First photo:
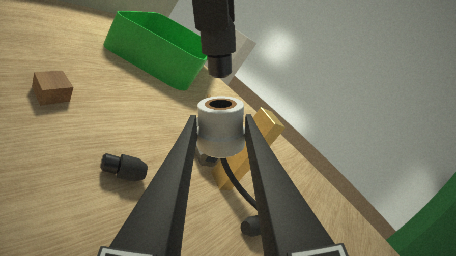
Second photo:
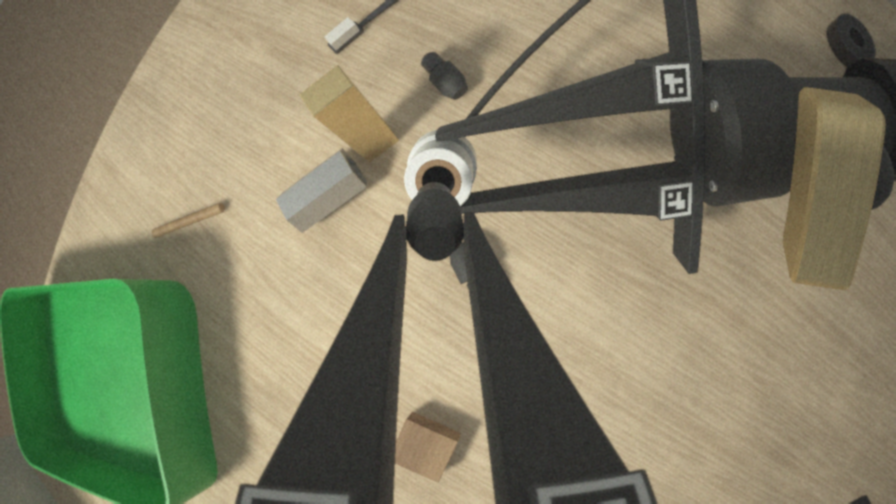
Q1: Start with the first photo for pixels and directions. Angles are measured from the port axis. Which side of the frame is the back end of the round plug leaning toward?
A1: Left
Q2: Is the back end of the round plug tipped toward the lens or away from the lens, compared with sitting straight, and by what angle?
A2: Toward the lens, 6°
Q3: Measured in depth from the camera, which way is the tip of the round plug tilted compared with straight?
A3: Away from the camera
